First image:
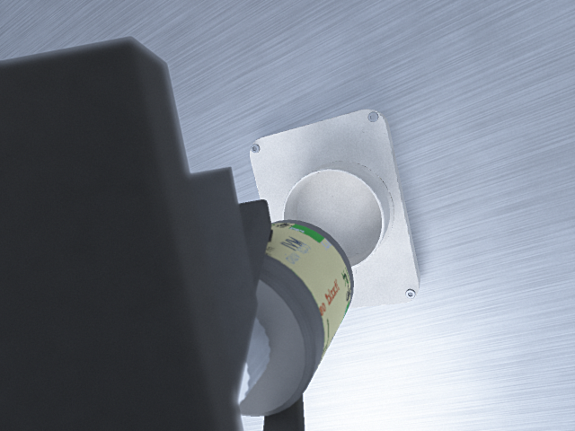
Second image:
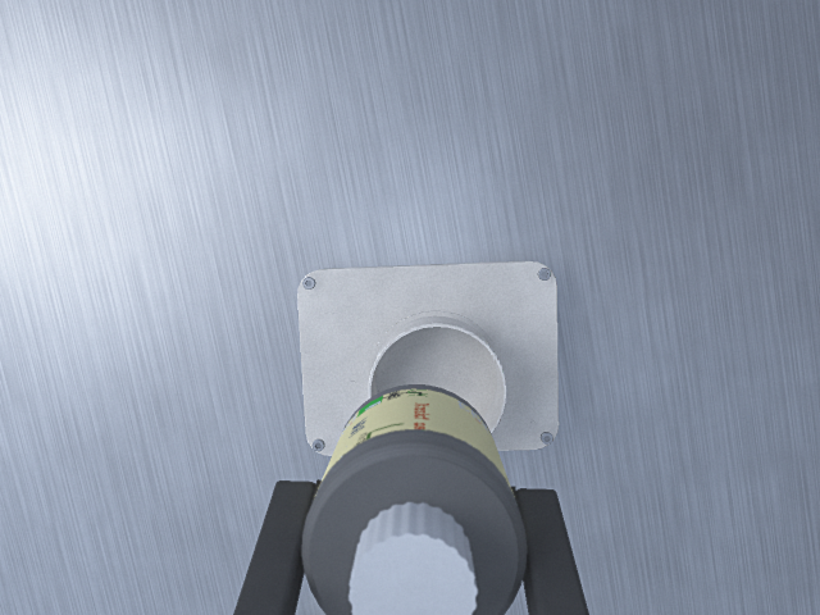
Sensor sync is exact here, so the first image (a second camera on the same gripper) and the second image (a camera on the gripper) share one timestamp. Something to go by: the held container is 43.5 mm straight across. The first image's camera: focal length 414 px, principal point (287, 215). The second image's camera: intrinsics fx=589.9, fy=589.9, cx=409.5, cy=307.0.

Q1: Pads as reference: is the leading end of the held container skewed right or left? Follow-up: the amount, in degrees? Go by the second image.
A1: 0°

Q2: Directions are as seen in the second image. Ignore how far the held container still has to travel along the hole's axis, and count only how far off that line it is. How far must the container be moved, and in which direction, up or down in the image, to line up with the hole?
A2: 2.1 mm up

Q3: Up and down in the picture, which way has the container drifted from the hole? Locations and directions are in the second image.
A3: Down

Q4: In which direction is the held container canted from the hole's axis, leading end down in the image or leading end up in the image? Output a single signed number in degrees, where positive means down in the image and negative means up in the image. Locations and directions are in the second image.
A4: 0

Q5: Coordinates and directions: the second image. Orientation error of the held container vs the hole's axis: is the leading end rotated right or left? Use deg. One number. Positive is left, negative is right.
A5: 0
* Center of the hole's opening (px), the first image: (330, 221)
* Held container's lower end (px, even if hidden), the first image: (295, 277)
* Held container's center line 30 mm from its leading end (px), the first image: (262, 310)
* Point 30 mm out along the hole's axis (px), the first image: (314, 235)
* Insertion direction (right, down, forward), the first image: [0.34, -0.19, 0.92]
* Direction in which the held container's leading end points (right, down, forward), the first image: [0.34, -0.19, 0.92]
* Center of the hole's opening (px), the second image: (437, 392)
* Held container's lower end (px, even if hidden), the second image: (416, 460)
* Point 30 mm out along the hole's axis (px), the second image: (439, 415)
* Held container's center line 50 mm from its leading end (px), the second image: (413, 556)
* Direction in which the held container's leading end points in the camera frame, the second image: [0.02, -0.11, 0.99]
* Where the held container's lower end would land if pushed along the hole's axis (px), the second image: (418, 397)
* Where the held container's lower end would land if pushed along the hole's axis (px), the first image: (337, 234)
